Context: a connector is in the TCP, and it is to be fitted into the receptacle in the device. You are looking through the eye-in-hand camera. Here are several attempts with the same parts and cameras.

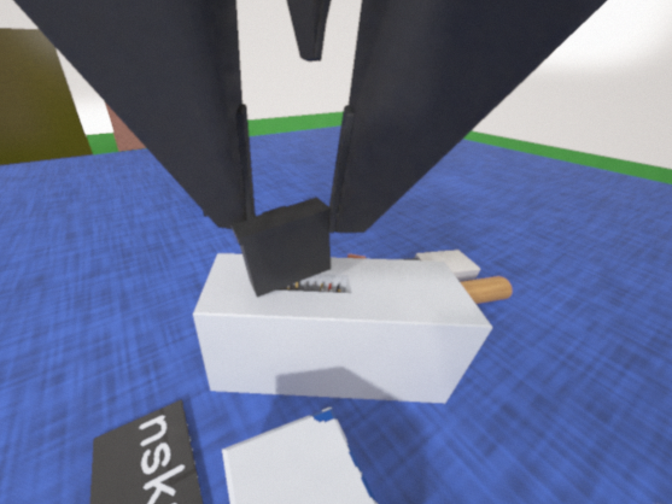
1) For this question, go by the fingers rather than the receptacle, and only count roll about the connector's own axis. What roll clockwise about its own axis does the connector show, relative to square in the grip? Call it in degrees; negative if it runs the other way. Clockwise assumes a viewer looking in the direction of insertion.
-24.0
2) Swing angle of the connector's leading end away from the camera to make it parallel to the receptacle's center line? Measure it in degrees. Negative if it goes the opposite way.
-2.4
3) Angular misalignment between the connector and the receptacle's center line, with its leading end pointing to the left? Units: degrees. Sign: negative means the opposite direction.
-8.4
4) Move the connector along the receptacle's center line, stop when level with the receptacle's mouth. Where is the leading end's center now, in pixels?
(290, 280)
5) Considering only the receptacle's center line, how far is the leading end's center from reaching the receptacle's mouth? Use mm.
1.9 mm

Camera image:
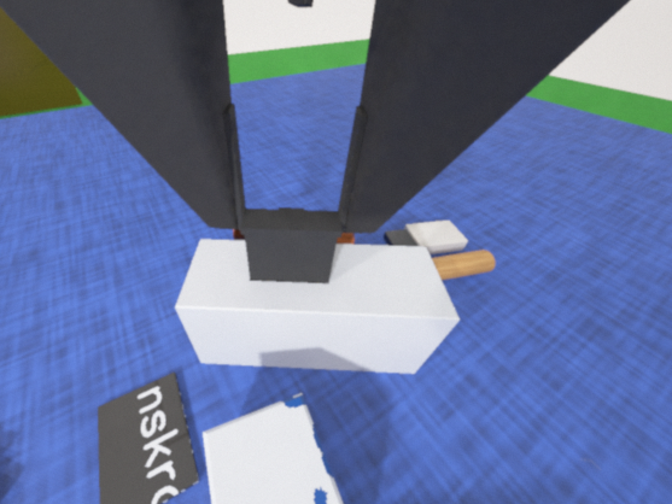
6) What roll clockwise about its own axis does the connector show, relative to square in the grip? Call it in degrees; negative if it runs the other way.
0.0
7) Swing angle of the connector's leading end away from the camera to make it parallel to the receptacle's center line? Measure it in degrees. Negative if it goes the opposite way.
0.0
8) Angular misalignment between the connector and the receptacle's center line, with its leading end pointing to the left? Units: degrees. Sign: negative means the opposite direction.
0.0
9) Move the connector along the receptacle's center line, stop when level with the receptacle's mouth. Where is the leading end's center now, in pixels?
(289, 271)
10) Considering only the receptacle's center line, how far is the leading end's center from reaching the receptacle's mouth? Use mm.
0.2 mm

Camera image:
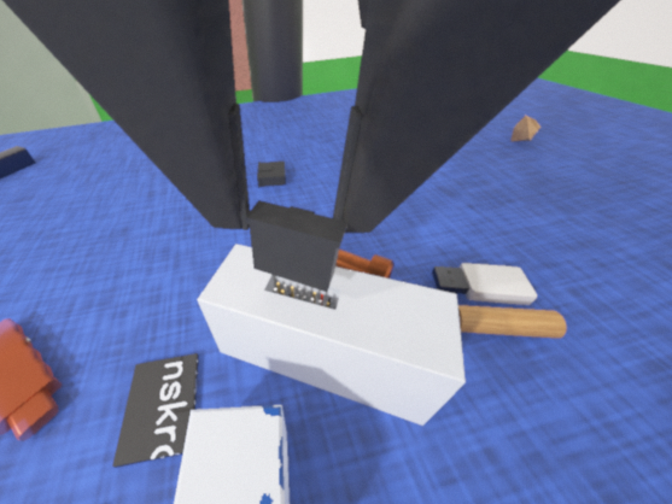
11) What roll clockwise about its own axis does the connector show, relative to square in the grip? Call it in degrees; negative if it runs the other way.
19.3
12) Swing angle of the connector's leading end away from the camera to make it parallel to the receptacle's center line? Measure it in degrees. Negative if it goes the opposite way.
-1.0
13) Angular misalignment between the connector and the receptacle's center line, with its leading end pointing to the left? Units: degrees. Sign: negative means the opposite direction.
3.5
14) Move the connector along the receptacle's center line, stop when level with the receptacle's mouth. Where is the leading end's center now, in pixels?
(294, 288)
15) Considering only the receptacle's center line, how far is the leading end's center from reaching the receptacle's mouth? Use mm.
8.2 mm

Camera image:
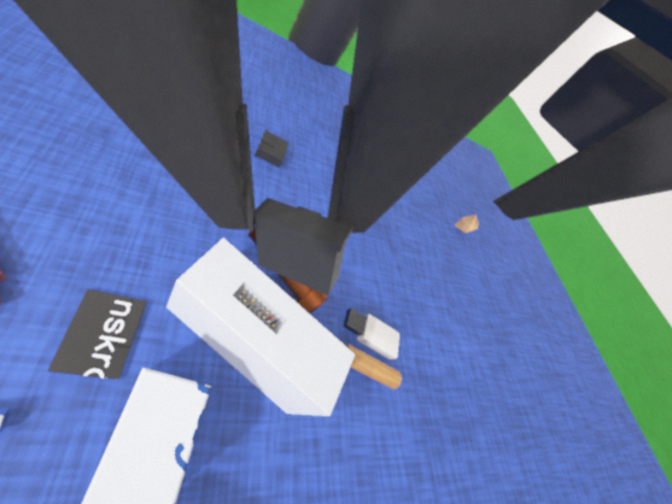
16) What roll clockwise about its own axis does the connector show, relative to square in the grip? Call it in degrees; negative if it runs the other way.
26.8
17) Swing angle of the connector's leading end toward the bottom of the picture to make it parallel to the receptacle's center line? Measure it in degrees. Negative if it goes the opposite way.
-15.7
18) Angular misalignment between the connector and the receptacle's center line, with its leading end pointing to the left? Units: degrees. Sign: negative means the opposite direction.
-24.0
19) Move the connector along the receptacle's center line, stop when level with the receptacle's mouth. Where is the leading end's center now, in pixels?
(256, 304)
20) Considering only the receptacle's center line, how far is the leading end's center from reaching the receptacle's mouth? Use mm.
34.7 mm

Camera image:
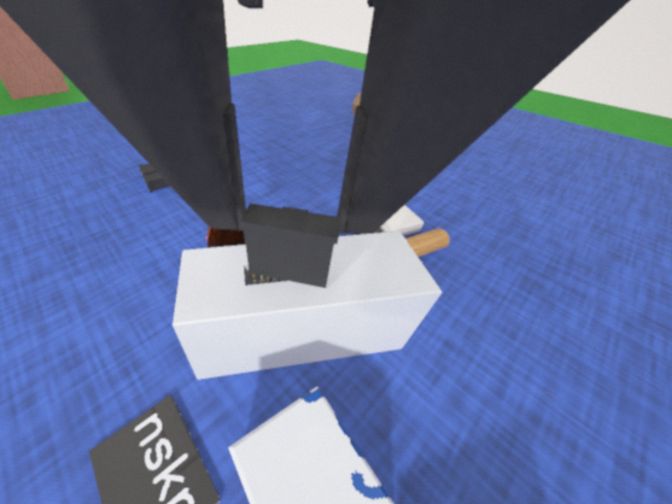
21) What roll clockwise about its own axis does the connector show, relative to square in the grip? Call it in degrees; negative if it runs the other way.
11.5
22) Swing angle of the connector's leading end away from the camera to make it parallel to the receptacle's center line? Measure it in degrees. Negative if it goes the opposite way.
-0.4
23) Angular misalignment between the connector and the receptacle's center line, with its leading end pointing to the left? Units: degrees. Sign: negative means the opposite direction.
-1.8
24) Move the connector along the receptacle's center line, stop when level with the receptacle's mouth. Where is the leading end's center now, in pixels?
(289, 272)
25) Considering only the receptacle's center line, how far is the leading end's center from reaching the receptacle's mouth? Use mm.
0.5 mm

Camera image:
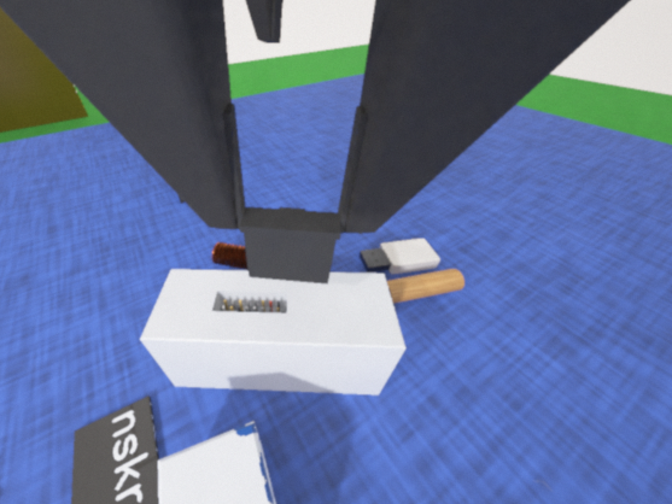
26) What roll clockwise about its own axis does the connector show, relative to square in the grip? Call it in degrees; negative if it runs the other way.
3.5
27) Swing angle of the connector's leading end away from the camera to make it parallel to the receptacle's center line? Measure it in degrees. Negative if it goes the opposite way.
-1.2
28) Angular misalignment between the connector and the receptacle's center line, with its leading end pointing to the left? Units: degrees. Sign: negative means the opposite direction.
1.5
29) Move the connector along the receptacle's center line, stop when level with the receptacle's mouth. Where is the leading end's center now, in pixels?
(289, 292)
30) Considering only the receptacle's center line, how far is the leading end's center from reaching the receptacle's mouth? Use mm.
10.7 mm

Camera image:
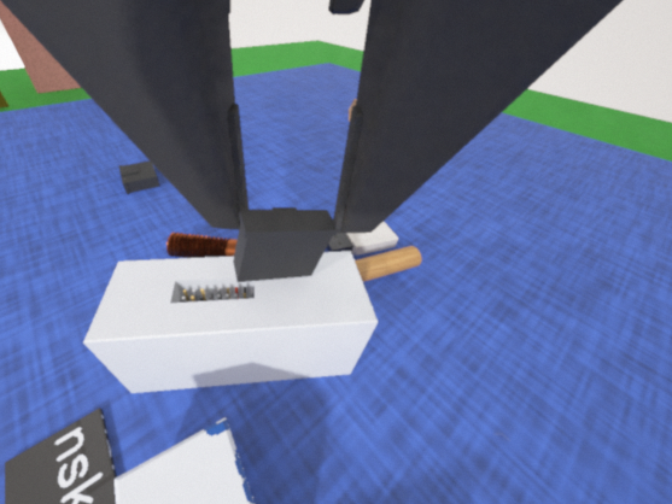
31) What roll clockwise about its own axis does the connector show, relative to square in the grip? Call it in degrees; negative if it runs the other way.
-18.6
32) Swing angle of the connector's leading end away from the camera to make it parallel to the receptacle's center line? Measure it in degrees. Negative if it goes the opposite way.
-3.3
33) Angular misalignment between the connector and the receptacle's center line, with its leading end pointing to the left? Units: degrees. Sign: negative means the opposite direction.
11.3
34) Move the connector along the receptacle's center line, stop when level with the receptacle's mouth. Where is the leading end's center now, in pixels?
(272, 275)
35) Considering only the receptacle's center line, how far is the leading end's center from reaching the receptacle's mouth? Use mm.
2.8 mm

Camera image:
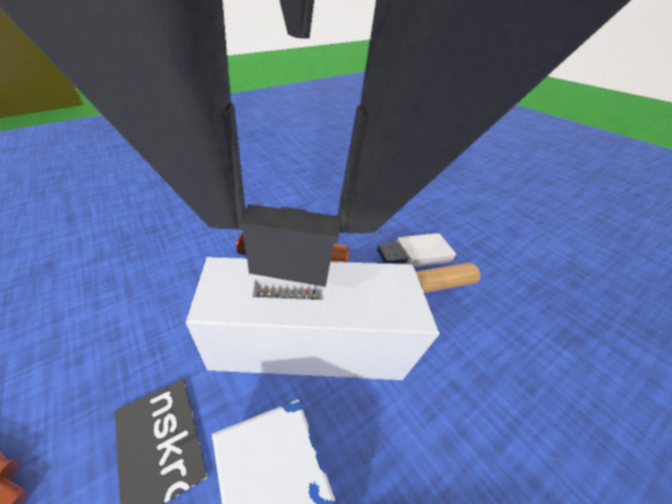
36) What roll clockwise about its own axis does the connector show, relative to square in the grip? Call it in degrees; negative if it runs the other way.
9.5
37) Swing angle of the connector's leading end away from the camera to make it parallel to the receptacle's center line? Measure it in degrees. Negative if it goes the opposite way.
0.0
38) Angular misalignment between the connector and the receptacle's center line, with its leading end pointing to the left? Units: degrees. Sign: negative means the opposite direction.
0.0
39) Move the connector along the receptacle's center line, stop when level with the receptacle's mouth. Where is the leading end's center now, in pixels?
(288, 293)
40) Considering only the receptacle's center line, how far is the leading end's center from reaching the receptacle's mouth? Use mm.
11.4 mm
